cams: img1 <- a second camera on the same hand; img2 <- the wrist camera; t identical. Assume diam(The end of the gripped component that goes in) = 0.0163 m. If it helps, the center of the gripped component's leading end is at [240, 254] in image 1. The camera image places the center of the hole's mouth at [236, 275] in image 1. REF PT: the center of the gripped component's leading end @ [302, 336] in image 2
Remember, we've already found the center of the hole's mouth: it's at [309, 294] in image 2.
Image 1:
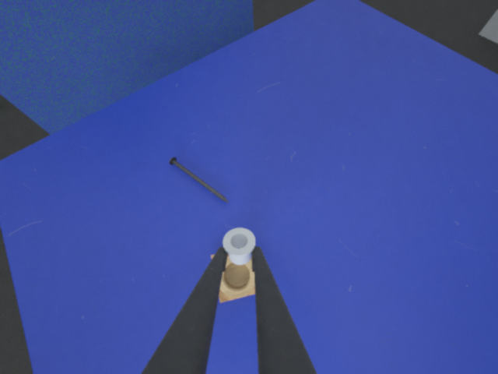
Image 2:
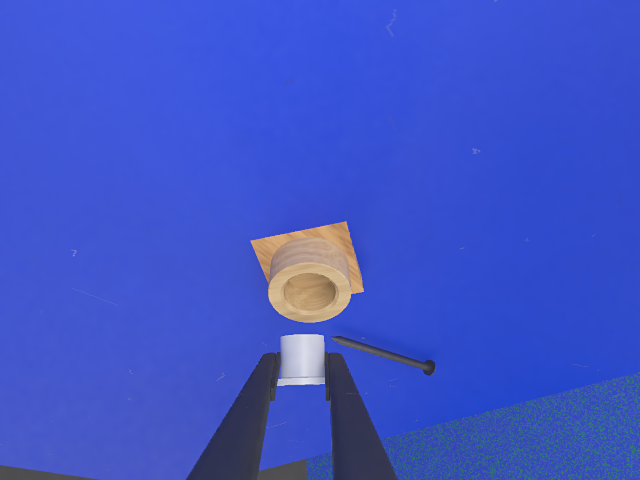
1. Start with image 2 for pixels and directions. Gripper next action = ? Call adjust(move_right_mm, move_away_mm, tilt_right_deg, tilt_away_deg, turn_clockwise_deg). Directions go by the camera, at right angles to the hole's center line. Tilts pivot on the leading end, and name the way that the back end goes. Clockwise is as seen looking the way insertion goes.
adjust(2.6, -15.2, -2, -34, 0)
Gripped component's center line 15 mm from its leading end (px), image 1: [239, 242]
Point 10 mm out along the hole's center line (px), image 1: [235, 277]
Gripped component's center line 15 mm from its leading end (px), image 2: [303, 378]
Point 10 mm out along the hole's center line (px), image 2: [309, 315]
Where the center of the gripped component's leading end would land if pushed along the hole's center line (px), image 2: [302, 322]
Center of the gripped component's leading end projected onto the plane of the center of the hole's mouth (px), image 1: [240, 254]
